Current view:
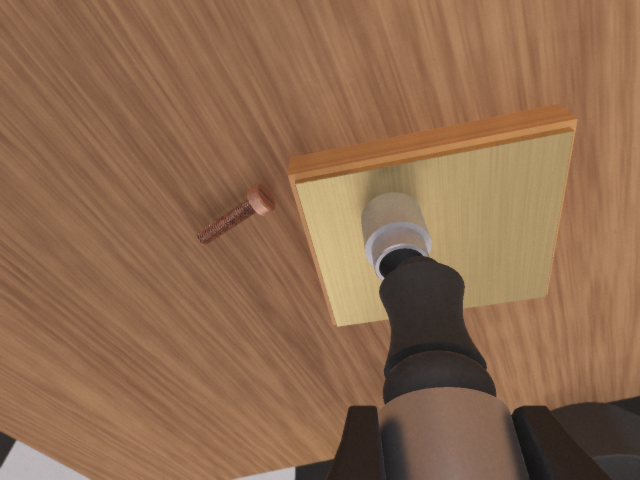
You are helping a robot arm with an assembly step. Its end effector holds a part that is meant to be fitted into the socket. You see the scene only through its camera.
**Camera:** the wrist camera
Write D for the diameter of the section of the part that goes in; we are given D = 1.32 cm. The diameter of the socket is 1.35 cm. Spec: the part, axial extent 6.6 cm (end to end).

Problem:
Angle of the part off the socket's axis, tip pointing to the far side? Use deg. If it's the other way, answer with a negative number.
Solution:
-1.7

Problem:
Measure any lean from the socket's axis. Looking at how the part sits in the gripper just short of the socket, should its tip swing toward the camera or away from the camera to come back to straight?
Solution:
Its tip should swing 1.7° away from the camera.

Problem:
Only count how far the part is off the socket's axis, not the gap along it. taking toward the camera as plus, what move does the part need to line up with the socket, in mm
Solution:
-3.3 mm

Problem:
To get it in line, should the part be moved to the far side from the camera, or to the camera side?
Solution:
To the far side from the camera, 3.3 mm.
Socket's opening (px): (402, 266)
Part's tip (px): (418, 272)
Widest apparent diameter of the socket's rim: 45 px
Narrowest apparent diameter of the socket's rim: 32 px
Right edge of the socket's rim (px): (424, 260)
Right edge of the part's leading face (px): (440, 268)
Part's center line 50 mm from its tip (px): (448, 458)
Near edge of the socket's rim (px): (397, 249)
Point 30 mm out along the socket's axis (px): (421, 347)
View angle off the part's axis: 46.2 degrees
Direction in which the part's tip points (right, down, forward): [0.06, -0.66, 0.75]
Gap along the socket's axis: 7.4 mm
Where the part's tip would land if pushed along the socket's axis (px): (413, 255)
